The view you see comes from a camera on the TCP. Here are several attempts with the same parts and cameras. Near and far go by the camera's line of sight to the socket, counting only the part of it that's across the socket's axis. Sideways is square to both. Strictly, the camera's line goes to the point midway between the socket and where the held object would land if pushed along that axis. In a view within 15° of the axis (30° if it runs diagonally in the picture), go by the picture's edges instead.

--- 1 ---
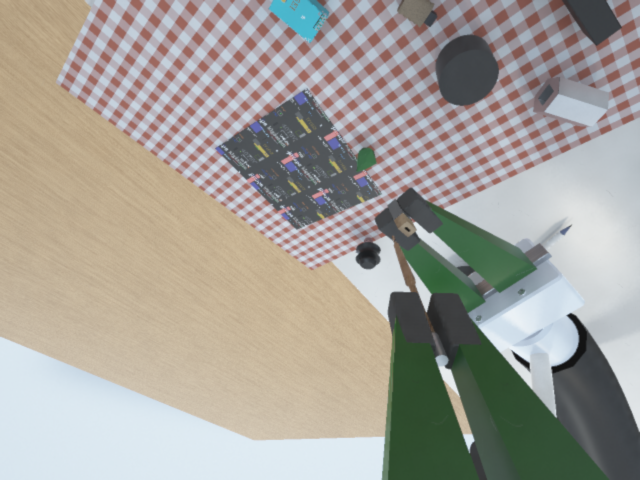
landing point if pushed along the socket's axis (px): (391, 233)

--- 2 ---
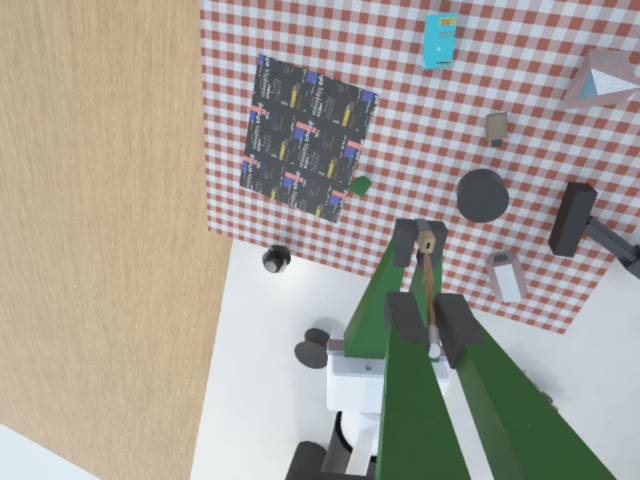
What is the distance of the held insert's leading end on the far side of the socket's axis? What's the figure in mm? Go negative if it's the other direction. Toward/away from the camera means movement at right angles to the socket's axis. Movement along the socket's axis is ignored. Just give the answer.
0.9
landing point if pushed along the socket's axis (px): (424, 248)

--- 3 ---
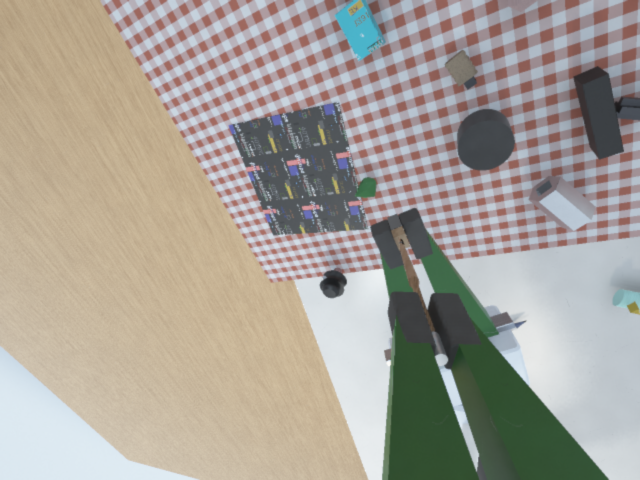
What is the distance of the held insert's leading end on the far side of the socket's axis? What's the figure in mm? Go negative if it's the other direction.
-2.0
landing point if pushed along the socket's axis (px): (399, 239)

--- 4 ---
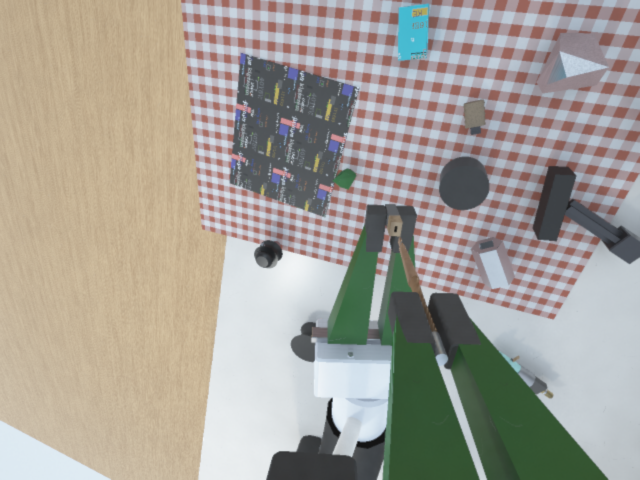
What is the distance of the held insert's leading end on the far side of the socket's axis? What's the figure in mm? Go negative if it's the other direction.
0.0
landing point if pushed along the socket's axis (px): (395, 229)

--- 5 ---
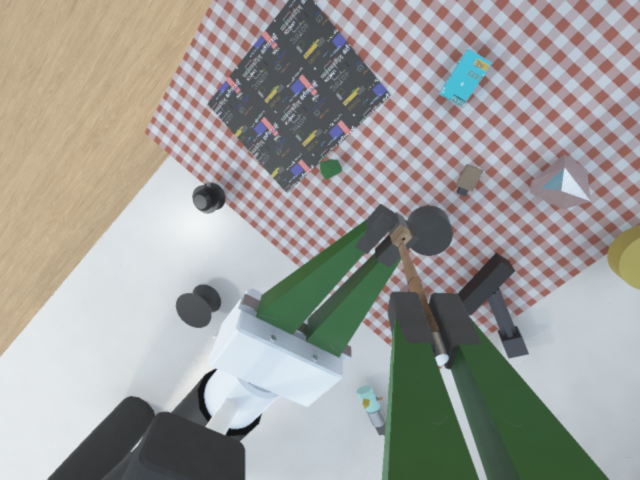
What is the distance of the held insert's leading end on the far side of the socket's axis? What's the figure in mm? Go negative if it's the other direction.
-2.1
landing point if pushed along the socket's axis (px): (398, 238)

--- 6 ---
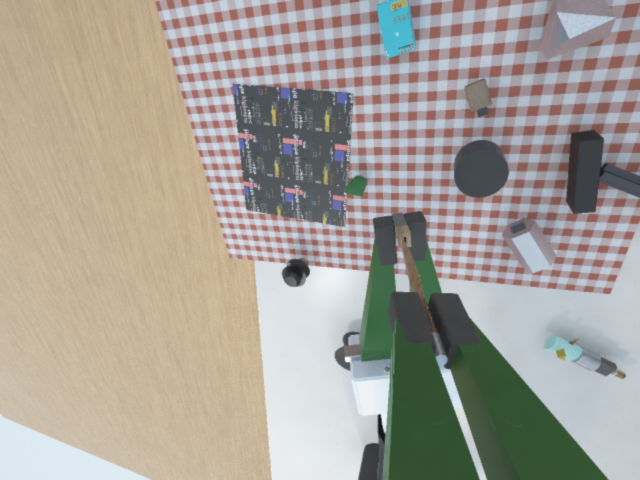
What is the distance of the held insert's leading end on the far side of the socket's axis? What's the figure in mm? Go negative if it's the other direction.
-1.9
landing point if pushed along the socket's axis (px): (401, 238)
